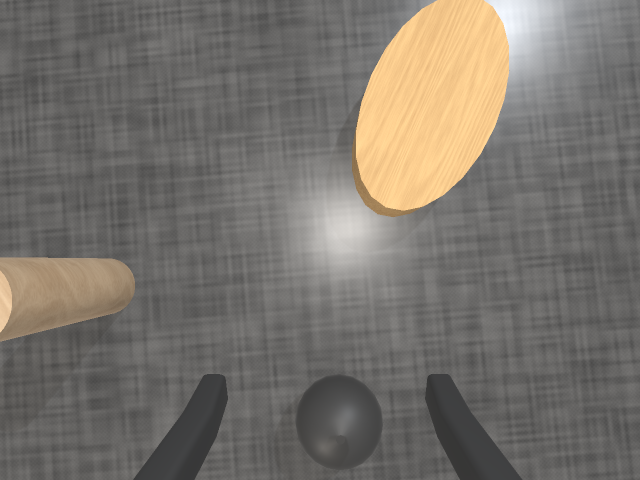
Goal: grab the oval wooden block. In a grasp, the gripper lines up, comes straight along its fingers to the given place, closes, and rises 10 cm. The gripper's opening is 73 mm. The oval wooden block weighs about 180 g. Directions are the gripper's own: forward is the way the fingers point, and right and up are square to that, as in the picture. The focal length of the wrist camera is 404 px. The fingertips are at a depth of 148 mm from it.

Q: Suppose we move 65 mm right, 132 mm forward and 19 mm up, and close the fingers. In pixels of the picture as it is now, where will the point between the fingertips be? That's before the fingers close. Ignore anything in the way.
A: [424, 218]

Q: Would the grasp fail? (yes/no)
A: yes

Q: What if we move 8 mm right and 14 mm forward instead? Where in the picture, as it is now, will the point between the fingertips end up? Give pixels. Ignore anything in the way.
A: [346, 362]

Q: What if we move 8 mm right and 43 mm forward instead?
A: [342, 322]

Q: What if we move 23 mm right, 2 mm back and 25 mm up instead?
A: [393, 333]

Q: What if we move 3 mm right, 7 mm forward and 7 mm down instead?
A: [334, 389]

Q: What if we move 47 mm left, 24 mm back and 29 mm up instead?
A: [160, 368]

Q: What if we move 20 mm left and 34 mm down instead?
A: [275, 456]

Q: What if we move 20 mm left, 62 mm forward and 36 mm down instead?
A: [288, 360]

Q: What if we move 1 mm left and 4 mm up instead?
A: [324, 379]
